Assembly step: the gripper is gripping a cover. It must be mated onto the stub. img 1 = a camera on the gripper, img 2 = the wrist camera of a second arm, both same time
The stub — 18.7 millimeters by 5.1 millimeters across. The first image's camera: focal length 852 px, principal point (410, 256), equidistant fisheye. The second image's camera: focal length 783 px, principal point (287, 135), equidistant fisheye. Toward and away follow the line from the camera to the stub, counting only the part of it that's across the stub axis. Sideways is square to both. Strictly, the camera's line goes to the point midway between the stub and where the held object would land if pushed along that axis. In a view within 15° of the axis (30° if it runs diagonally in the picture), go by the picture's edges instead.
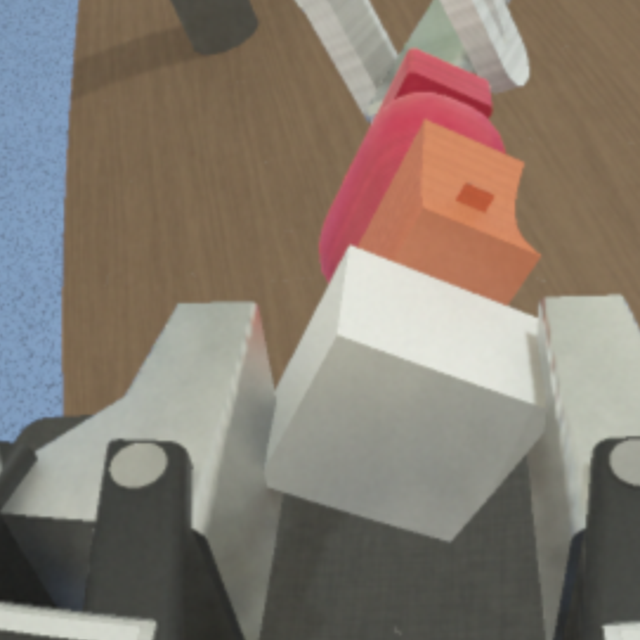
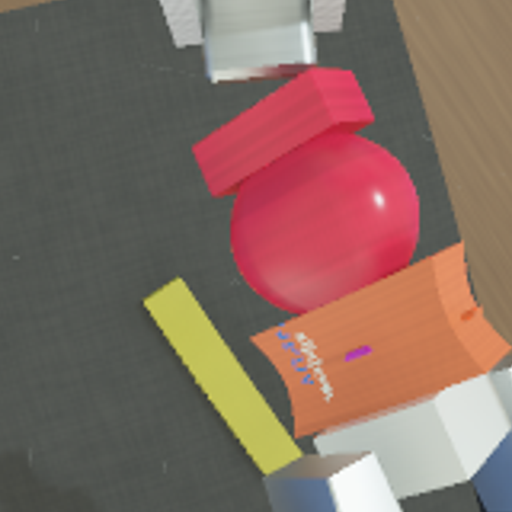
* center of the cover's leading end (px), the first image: (413, 135)
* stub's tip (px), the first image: (410, 109)
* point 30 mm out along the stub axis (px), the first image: (345, 231)
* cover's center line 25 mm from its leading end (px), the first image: (409, 223)
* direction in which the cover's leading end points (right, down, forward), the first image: [0.02, -0.58, 0.81]
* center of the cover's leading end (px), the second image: (270, 108)
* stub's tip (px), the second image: (262, 78)
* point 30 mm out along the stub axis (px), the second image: (280, 261)
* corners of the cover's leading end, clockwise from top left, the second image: (188, 148), (310, 67), (353, 69), (237, 143)
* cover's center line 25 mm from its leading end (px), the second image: (333, 247)
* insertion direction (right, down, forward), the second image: [-0.10, -0.97, 0.23]
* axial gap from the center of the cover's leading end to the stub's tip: 4.7 mm
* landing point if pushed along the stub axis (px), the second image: (267, 82)
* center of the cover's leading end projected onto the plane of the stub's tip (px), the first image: (421, 119)
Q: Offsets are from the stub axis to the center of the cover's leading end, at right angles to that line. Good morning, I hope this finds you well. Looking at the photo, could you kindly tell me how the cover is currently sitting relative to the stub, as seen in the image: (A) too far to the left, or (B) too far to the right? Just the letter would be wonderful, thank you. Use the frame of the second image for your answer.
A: B
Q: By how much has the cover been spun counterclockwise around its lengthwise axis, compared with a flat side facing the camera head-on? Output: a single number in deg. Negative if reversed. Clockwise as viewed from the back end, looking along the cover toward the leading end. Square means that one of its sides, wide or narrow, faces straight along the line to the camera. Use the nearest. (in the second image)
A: 31
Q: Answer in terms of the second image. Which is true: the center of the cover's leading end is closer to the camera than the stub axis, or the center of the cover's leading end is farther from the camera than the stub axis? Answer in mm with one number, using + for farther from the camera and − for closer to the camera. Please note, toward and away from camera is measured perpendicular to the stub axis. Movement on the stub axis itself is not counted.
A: 2.2
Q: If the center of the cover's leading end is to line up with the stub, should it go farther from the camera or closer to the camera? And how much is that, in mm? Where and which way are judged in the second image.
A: 2.2 mm closer
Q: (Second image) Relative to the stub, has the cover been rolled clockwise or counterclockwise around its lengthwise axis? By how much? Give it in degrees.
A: 37 degrees counterclockwise
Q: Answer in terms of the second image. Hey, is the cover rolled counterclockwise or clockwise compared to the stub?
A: counterclockwise
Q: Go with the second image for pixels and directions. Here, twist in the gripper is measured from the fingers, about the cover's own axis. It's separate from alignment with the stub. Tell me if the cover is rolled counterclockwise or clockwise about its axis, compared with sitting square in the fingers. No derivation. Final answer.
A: clockwise
